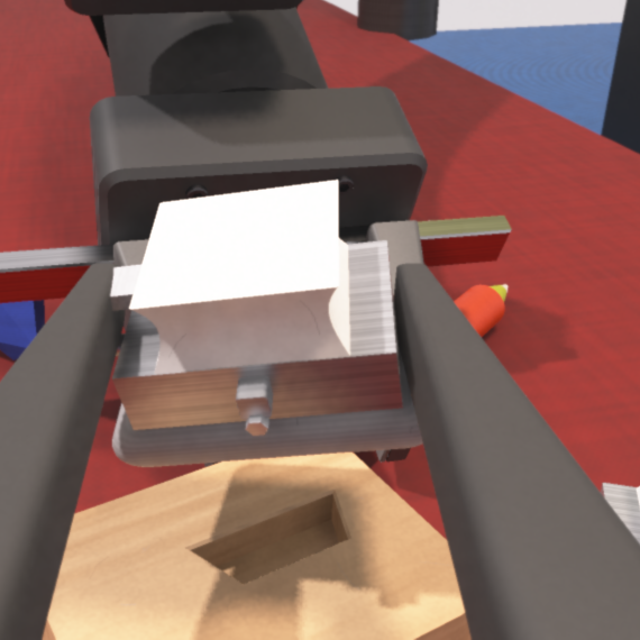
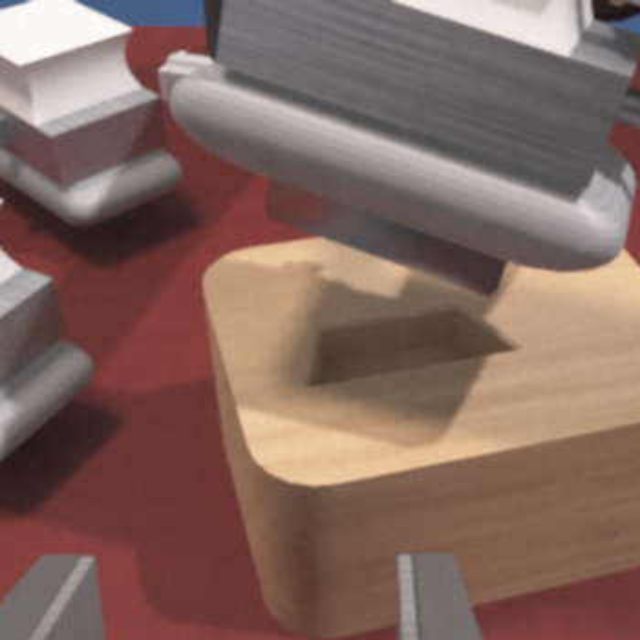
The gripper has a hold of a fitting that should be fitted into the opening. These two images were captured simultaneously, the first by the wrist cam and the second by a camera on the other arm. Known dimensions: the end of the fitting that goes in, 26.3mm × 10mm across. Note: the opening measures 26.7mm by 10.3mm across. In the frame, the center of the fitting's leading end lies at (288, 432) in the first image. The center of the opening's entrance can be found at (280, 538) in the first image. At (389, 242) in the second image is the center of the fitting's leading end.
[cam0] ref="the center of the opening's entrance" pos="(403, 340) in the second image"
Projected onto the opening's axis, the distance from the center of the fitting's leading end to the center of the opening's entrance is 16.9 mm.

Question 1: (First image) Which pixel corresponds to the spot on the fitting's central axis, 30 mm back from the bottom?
(249, 279)
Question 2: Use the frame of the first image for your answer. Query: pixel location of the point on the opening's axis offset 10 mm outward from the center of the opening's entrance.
(280, 488)
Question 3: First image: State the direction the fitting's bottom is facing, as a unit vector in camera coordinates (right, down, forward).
[0.19, 0.76, 0.62]
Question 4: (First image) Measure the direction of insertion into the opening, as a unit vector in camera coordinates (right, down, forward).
[0.01, 0.88, 0.47]
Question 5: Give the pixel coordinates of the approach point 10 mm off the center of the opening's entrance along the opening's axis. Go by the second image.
(406, 273)
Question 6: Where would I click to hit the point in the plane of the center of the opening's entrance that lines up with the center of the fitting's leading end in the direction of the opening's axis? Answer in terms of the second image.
(385, 362)
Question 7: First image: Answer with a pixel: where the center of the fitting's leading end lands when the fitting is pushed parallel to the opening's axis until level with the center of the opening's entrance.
(287, 517)
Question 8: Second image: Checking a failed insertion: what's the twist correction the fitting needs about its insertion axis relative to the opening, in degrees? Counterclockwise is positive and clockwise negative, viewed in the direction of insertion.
34.5°
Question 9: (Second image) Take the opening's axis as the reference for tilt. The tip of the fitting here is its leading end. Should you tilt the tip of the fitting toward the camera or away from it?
away
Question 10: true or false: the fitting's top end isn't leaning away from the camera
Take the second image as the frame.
false
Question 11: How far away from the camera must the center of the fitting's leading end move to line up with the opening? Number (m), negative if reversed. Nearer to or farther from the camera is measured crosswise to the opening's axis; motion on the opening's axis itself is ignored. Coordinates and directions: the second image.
0.004
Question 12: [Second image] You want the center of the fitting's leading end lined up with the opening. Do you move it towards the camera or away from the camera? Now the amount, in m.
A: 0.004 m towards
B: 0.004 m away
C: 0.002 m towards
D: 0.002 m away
B
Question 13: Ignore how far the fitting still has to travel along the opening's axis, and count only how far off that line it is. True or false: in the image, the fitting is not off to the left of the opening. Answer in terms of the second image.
False
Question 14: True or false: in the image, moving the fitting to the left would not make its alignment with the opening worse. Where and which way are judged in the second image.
False
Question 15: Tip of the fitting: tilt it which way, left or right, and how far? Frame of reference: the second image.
12.4° to the right
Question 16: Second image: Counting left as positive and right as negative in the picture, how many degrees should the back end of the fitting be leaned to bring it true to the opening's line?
12.4°
